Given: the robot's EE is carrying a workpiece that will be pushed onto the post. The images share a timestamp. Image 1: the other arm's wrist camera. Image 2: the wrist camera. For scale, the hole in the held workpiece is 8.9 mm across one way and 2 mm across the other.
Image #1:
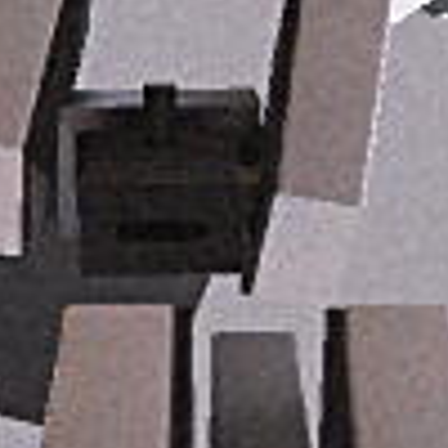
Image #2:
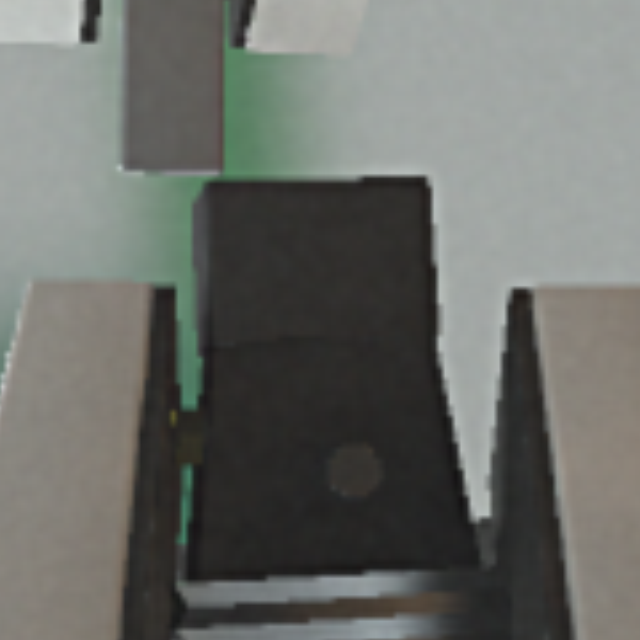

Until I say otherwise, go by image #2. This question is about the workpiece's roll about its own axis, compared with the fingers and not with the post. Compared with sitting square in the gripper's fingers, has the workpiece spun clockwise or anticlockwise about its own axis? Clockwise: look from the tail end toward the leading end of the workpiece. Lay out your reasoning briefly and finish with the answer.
Across its leading end, its midline runs from (196, 192) to (417, 188)
Square in the fingers, that would run from (196, 196) to (419, 184)
So it's rolled about 10° clockwise
Answer: Clockwise

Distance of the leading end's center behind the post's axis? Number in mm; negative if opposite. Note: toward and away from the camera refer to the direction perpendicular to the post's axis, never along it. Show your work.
Image #2: leading end at (308, 190), post at (172, 173)
Image #1: leading end at (162, 231), post at (253, 337)
Let g be the gap along the axis, d the offset away from image #2's camera, and s the offset to the right in image #2
s ≈ 10.2 mm
In image #2 it looks 1.2 mm out along the axis: 0.97 g + 0.23 d - 0.01 s = 1.2
In image #1 it looks 10.8 mm out along the axis: 0.33 g - 0.93 d + 0.18 s = 10.8
Solving: g = 3.3 mm, d = -8.5 mm
Answer: -8.5

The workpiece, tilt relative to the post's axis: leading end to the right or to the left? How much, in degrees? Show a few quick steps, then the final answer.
Leading end at (308, 190)
30 mm back along its center line: (331, 606)
If it were straight, that would be at (313, 607)
The difference has a component of 17.7 px to the right
At about 14.3 px/mm, that's 17.7 / 14.3 = 1.2 mm
Its tail end leans asin(1.2 / 30) = 2° that way, so its leading end points to the left
Answer: Left, 2°

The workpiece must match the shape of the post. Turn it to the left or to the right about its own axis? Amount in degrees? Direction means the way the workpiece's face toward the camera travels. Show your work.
Across its leading end, its midline runs from (196, 192) to (417, 188)
Matched to the post, that would run from (196, 192) to (417, 188)
So it's rolled about 0°
Answer: 0°
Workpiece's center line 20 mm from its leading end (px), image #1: (160, 186)
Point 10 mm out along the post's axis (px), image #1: (252, 305)
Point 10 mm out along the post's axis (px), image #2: (171, 301)
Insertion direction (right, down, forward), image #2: [-0.01, -0.96, 0.29]
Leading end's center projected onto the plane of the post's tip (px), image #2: (307, 146)
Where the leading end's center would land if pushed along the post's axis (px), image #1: (160, 240)
